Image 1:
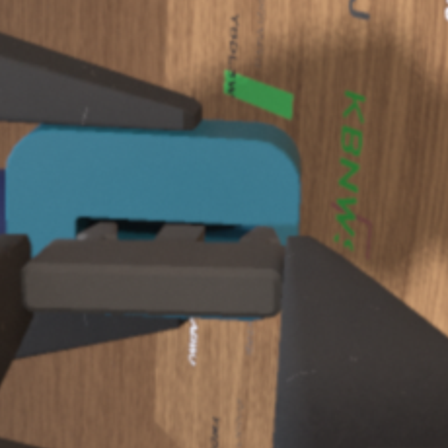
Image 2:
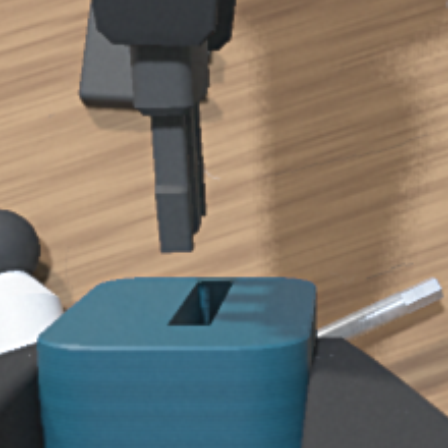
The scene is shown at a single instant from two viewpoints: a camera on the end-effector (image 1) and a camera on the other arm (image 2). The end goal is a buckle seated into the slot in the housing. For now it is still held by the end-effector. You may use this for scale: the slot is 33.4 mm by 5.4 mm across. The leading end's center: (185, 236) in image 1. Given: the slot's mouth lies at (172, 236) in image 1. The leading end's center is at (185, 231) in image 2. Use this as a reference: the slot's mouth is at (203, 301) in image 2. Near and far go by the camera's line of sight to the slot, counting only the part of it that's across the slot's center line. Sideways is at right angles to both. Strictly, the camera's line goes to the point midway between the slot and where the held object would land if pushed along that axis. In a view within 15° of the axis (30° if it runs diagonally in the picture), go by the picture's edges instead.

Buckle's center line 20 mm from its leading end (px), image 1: (165, 267)
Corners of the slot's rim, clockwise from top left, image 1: (74, 215), (271, 226), (270, 256), (74, 246)
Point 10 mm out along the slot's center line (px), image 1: (166, 252)
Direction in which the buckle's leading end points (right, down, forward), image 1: [0.06, -0.26, 0.96]
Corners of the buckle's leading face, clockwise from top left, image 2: (179, 214), (207, 213), (192, 252), (159, 253)
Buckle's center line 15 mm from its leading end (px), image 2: (177, 117)
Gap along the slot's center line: 8.9 mm
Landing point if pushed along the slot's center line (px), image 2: (187, 297)
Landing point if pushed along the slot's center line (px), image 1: (190, 222)
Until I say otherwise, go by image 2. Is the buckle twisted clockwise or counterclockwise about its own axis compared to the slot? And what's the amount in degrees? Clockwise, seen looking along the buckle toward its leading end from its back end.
3° counterclockwise
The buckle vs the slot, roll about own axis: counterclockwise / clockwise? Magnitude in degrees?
3° counterclockwise
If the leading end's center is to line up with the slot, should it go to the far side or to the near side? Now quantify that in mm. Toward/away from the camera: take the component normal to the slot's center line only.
3.2 mm to the near side
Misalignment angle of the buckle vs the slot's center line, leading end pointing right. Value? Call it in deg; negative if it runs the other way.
2
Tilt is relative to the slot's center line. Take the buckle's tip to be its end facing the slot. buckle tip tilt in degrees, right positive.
2
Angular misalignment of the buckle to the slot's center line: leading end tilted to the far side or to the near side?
Far side
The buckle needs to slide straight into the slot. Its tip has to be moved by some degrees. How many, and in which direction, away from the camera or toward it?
3 degrees, toward the camera.
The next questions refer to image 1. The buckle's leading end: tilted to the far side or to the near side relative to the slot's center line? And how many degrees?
1° to the far side
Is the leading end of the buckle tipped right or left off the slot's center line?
Right
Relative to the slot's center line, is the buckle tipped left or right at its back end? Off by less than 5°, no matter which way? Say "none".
none
